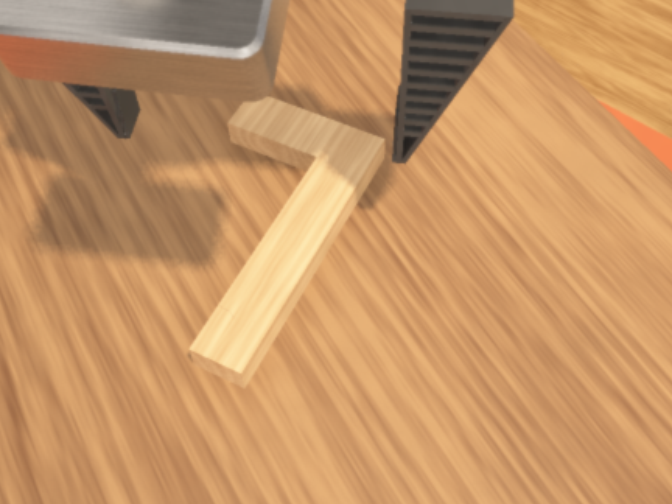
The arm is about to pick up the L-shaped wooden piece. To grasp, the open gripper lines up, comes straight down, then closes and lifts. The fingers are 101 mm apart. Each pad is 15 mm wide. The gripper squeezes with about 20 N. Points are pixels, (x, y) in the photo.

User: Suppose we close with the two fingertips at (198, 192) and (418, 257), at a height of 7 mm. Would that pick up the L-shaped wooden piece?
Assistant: Yes
